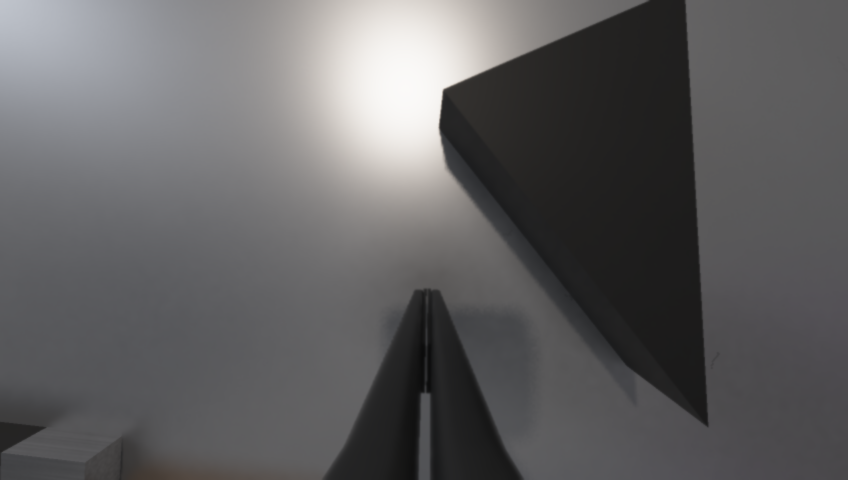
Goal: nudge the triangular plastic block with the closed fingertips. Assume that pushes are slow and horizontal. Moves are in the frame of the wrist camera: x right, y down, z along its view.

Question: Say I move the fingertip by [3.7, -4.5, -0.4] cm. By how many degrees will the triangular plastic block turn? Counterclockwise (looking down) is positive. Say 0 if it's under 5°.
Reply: -32

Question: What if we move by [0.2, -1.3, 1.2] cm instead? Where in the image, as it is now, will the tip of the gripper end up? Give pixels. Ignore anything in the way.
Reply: [433, 259]

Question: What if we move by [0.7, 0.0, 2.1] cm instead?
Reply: [449, 296]
